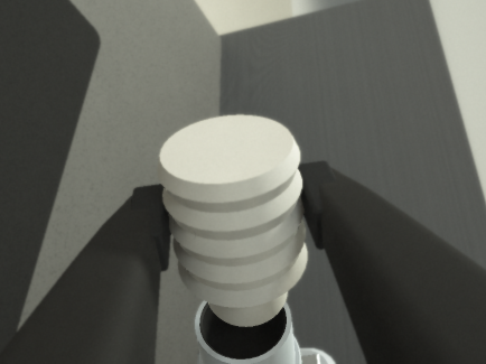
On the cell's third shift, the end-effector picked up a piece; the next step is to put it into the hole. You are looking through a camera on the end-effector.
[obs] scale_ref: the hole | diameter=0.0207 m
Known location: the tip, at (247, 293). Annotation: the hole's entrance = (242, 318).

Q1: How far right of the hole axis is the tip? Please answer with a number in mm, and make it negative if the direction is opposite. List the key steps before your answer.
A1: Tip at (247, 293), hole at (242, 318)
Gap along the axis ≈ 8.2 mm
Pushed straight in, it lands at (250, 317)
Its miss has a component of 8.2 px right
Scale that way ≈ 3.98 px/mm
Offset = 8.2 / 3.98 = 2.1 mm
=> 2.1
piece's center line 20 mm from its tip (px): (237, 228)
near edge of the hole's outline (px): (247, 356)
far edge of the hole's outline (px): (238, 286)
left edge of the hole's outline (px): (202, 324)
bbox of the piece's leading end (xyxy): [209, 264, 285, 326]
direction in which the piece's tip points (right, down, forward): [0.14, 0.91, 0.39]
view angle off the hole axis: 40°
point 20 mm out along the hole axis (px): (233, 257)
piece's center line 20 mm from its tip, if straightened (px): (237, 228)
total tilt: 0°
